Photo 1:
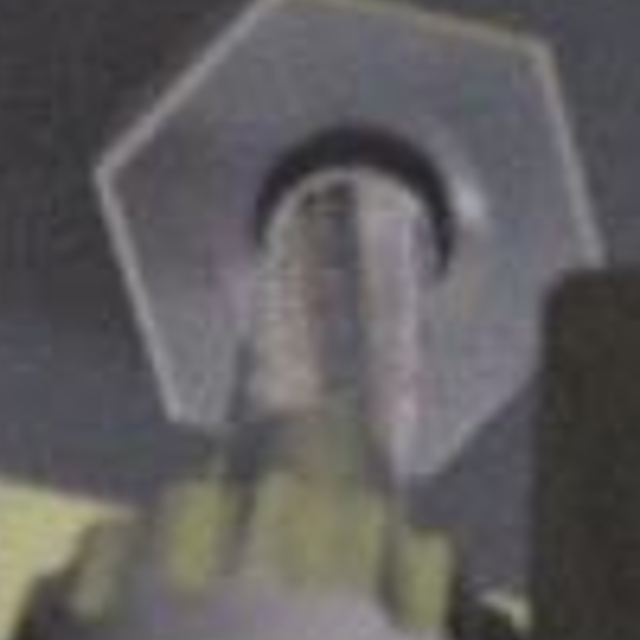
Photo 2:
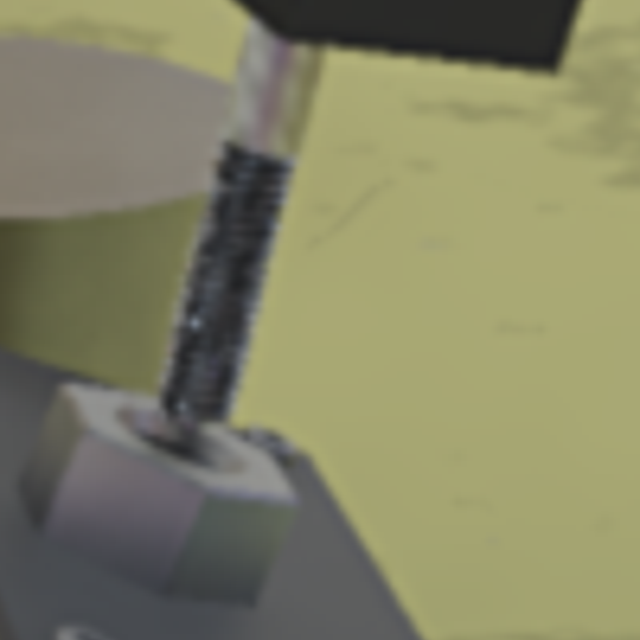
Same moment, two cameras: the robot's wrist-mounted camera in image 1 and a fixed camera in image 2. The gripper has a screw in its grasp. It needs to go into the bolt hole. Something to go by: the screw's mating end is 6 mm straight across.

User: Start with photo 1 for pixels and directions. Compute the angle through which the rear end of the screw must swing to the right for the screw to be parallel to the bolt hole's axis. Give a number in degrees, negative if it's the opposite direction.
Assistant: 5.1
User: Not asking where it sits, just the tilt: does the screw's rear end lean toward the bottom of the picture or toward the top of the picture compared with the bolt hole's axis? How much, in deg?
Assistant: 7.7 deg down
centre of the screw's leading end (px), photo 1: (351, 245)
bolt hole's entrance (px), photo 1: (355, 236)
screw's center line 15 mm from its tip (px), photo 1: (320, 420)
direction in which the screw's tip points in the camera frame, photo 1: [0.09, -0.46, 0.89]
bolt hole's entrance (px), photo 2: (181, 440)
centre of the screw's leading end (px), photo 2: (190, 417)
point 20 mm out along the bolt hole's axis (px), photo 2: (294, 184)
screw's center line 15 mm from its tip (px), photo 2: (242, 214)
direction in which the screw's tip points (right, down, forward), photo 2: [-0.21, 0.93, 0.29]
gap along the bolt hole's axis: 0.0018 m
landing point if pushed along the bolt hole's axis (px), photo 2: (181, 439)
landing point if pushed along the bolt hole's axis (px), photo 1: (350, 234)
